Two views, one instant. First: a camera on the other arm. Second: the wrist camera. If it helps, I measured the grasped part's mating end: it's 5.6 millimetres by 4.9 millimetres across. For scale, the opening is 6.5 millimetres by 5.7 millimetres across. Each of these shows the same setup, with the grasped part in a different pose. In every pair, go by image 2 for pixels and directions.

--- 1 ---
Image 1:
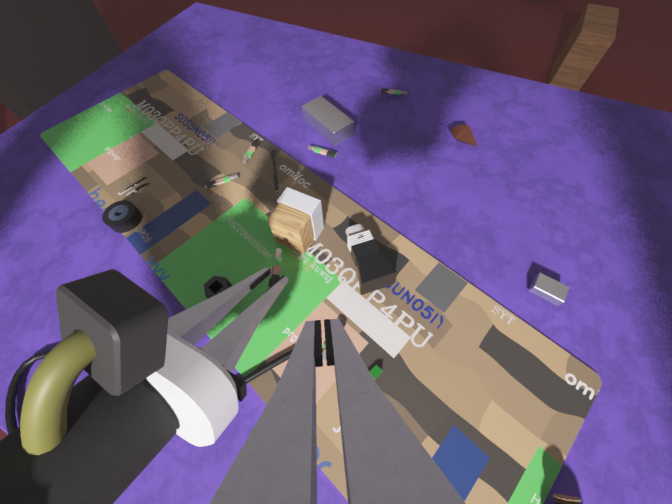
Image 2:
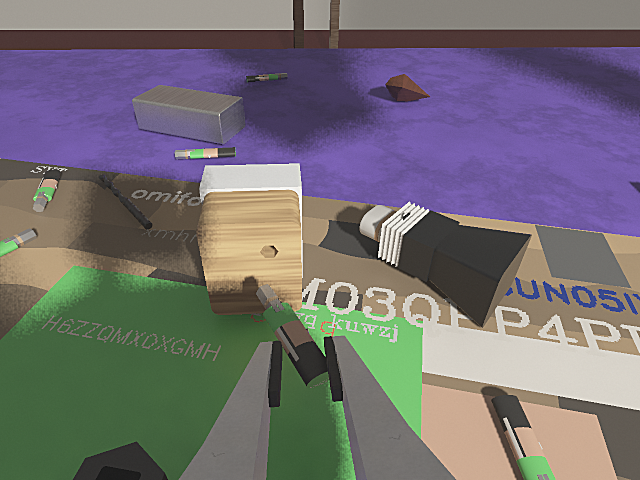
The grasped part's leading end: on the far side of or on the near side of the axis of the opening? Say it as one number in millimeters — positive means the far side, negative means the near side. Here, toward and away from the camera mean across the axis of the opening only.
0.9
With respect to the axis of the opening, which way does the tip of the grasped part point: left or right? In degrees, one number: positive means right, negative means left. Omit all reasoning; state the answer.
-25

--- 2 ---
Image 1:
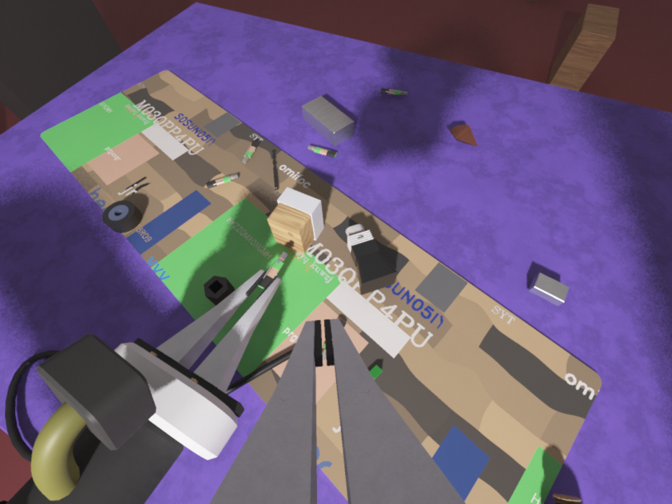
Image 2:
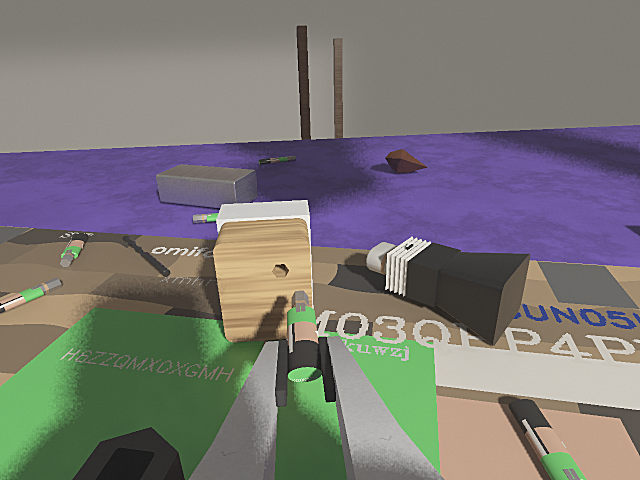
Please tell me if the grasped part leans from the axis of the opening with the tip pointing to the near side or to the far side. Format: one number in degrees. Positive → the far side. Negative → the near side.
0
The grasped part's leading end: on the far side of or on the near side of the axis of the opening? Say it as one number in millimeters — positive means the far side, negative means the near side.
-0.9
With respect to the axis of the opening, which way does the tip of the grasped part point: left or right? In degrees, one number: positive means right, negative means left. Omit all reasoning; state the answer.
0

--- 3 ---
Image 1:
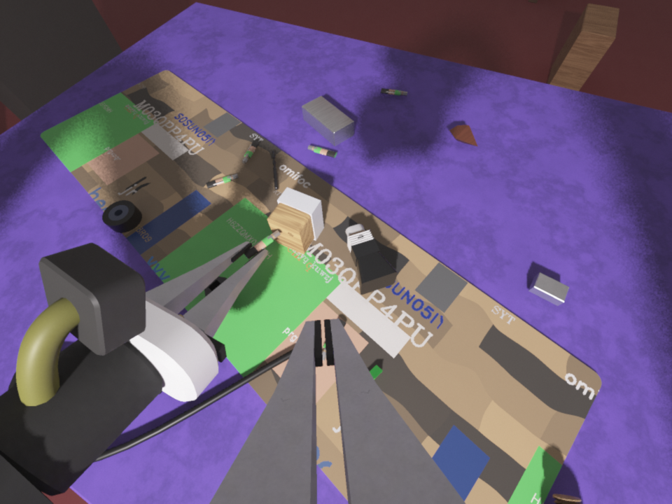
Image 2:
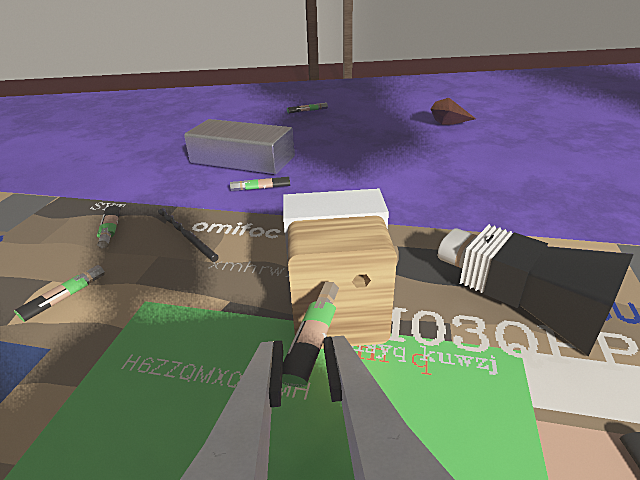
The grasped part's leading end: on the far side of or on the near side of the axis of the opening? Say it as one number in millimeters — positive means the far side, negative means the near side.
-2.6
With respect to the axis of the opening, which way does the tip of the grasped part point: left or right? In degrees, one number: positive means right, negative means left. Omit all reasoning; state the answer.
21

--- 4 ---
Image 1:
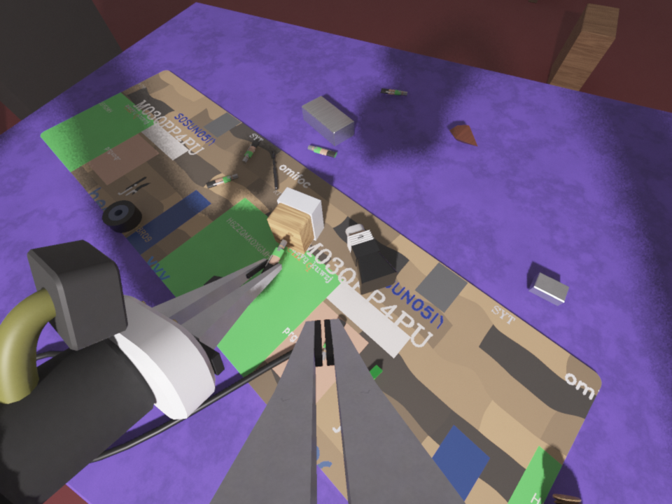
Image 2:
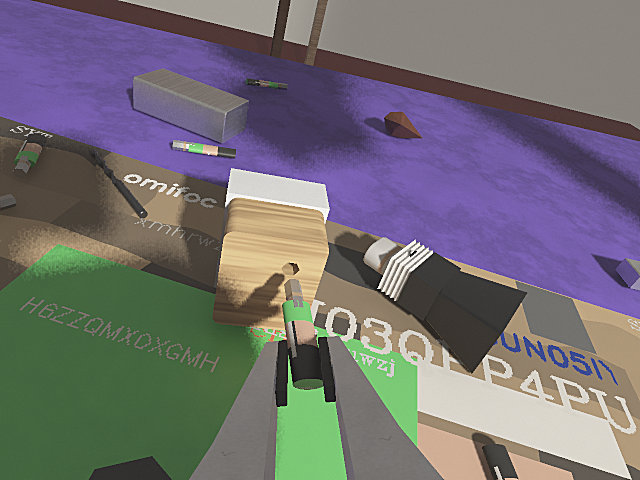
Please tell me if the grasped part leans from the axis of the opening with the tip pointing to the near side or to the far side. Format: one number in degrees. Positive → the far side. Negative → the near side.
-1
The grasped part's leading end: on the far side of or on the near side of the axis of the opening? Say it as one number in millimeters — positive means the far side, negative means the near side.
-1.9
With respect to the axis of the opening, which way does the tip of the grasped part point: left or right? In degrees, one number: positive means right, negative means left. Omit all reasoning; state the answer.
-5

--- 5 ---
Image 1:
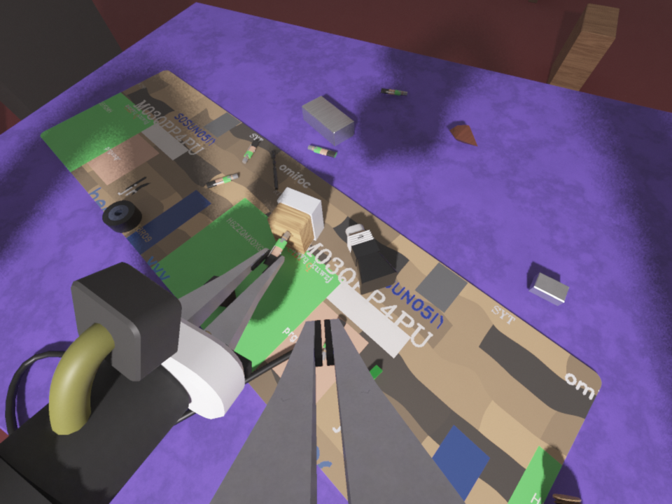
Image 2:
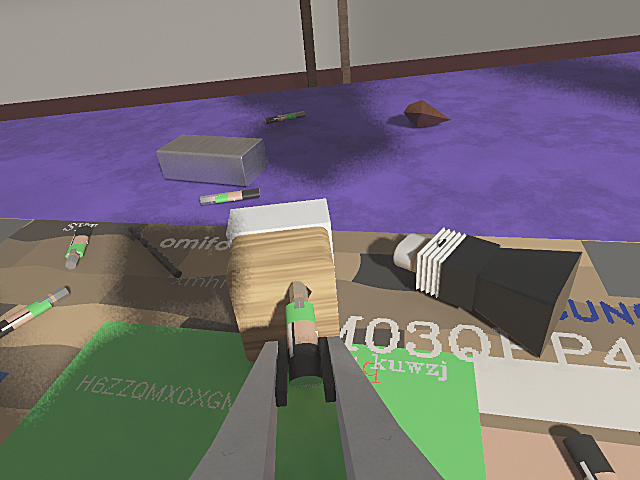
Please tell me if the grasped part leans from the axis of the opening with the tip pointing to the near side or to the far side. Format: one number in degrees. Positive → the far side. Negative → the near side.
-2
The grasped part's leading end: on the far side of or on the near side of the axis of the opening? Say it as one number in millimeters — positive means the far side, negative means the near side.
-3.7
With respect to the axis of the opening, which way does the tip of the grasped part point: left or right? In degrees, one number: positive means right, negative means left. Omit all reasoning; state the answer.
-1
